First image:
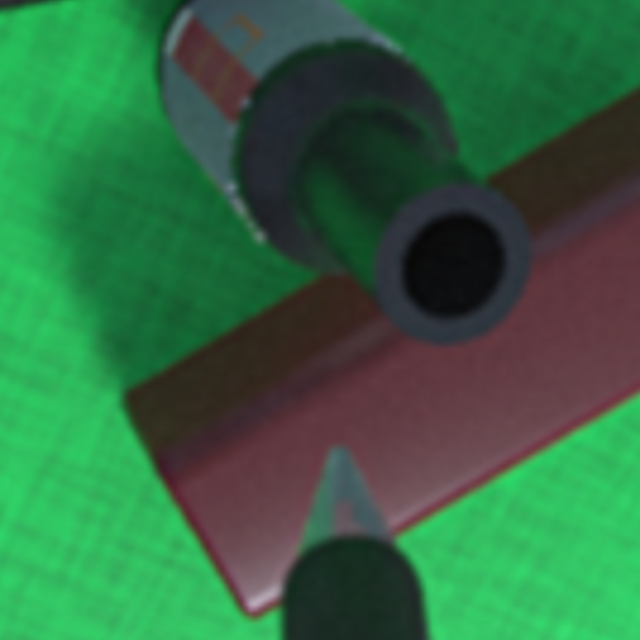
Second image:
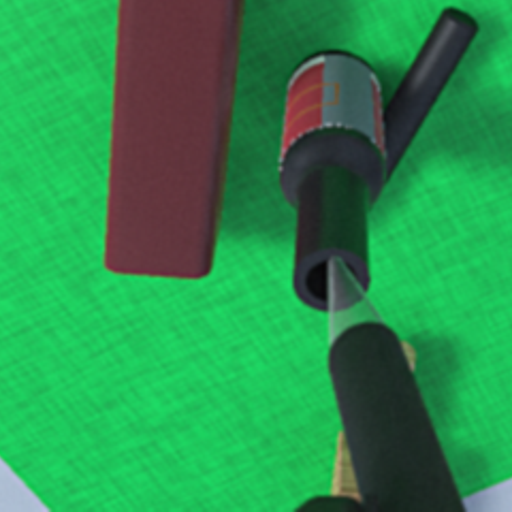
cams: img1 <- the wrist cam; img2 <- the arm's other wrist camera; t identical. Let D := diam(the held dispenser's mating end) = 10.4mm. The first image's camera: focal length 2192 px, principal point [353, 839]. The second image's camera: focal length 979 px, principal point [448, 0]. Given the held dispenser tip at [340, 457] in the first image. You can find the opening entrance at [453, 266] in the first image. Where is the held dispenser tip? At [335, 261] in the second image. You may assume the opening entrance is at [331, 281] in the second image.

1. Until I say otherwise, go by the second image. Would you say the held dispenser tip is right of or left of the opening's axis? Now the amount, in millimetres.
Right, 0.7 mm
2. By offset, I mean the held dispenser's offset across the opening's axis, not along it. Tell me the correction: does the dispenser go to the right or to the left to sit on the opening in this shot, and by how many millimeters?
To the left, 0.7 millimeters
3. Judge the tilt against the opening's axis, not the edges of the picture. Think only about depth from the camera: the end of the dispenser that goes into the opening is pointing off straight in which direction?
Away from the camera
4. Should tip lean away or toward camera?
toward
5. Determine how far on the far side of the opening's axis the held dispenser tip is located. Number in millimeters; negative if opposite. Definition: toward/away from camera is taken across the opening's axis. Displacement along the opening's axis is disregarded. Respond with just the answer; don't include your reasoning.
-19.6
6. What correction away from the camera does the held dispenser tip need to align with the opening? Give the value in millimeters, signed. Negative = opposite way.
19.6
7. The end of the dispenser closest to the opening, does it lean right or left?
It leans left.
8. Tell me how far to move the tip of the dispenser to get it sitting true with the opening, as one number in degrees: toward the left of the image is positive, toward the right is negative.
-9°
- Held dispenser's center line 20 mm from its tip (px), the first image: [347, 546]
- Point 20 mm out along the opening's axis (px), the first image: [522, 334]
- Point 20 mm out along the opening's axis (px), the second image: [330, 351]
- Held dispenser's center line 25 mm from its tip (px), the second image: [358, 336]
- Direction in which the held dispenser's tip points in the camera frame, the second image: [-0.25, -0.21, 0.94]
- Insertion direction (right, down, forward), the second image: [-0.10, -0.39, 0.92]
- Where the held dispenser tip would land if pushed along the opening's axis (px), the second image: [335, 200]
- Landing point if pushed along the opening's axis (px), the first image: [287, 383]
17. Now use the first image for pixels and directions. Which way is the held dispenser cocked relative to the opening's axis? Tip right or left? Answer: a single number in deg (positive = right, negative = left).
14
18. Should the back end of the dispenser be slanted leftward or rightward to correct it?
It should be slanted rightward.
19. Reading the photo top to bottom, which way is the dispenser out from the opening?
Toward the bottom
